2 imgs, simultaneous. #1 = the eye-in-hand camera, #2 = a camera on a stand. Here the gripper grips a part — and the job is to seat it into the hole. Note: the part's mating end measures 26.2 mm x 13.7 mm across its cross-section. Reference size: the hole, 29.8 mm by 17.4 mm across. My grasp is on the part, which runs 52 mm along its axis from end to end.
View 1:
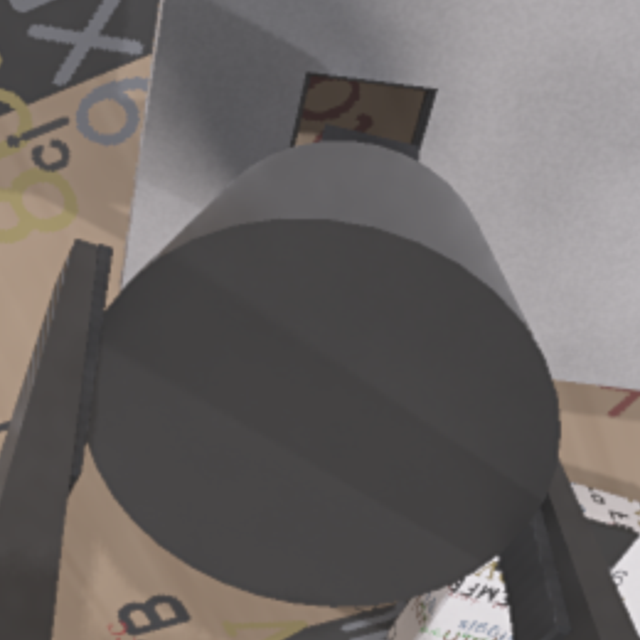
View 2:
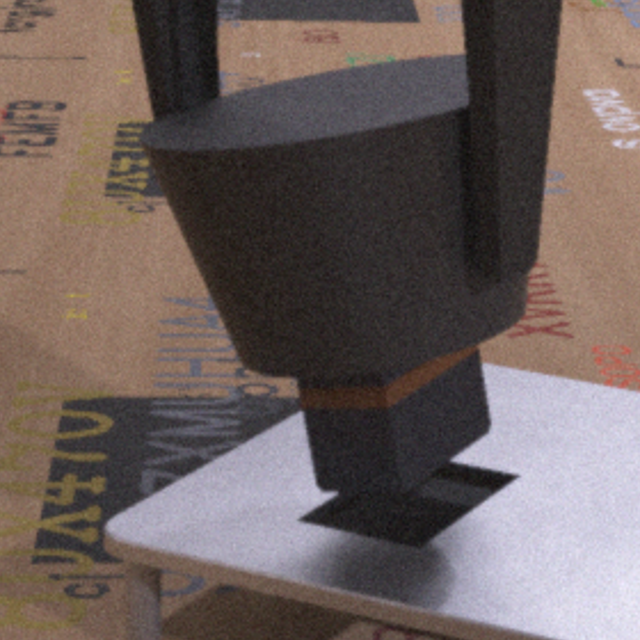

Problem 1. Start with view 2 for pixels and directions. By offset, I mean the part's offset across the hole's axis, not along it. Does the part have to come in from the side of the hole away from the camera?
No

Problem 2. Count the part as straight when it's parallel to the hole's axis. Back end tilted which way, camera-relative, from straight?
Away from the camera.

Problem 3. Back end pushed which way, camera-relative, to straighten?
Toward the camera.

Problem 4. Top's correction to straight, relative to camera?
3.4° toward the camera.

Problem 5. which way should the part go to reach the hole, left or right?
right

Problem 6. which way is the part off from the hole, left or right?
left

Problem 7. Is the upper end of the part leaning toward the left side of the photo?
Yes

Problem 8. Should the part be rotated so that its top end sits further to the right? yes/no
yes
